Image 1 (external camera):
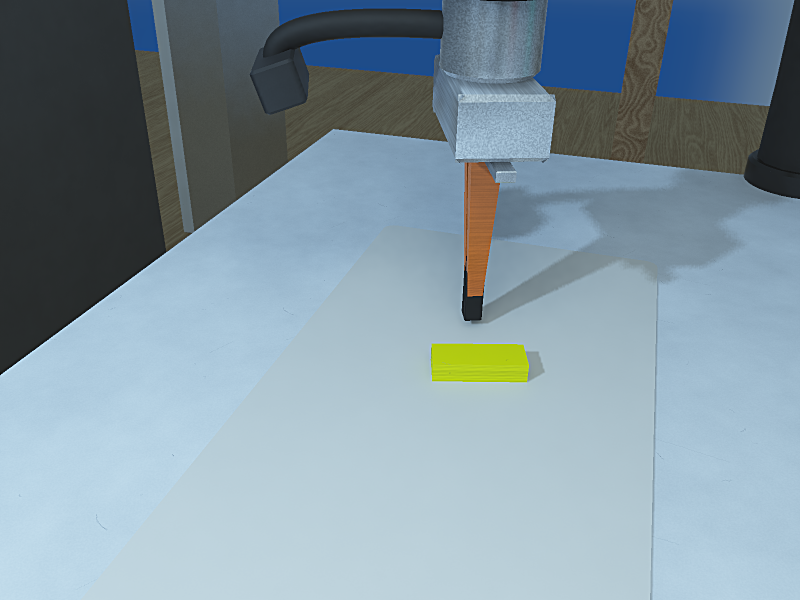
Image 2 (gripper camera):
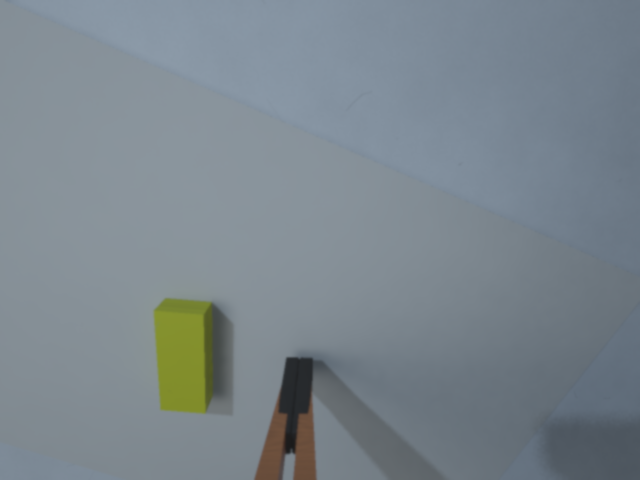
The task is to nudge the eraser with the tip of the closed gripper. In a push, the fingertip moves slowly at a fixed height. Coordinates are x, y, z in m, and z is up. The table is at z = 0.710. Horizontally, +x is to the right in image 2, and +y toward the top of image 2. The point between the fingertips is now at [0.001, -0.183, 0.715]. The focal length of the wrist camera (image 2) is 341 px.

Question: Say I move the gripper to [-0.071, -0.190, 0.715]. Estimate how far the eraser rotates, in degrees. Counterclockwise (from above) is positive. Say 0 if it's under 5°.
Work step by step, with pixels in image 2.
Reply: The push goes from [299, 366] to [150, 377].
In image 2, it goes mostly left.
The center of mass is at [185, 356].
The push's line passes below the center of mass.
Pushing left, below the center of mass, turns it clockwise.
Answer: -54
